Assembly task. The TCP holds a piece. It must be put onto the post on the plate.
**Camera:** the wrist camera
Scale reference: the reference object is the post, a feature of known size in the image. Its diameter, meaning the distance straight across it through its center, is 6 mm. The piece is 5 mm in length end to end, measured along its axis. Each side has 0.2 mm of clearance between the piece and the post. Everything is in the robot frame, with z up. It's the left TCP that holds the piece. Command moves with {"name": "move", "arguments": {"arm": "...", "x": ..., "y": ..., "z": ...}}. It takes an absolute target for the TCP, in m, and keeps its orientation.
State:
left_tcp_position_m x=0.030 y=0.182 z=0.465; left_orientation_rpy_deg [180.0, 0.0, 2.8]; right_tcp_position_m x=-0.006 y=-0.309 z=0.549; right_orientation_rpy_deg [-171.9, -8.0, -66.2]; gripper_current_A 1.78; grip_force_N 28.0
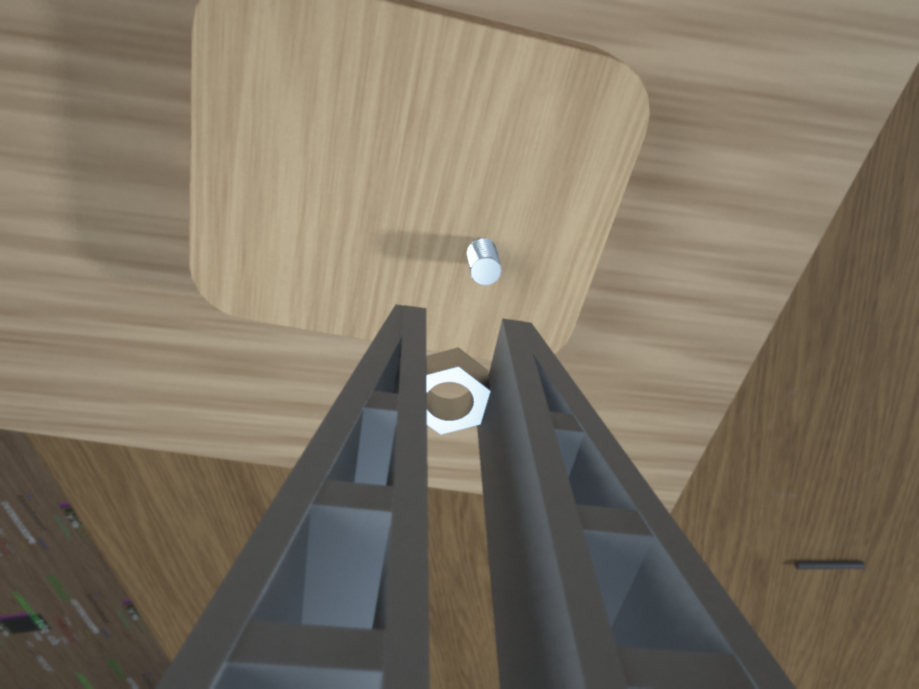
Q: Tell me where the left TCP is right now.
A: x=0.030 y=0.182 z=0.465

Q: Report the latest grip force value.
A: 28.0 N

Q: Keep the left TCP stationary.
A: {"name": "move", "arguments": {"arm": "left", "x": 0.030, "y": 0.182, "z": 0.465}}
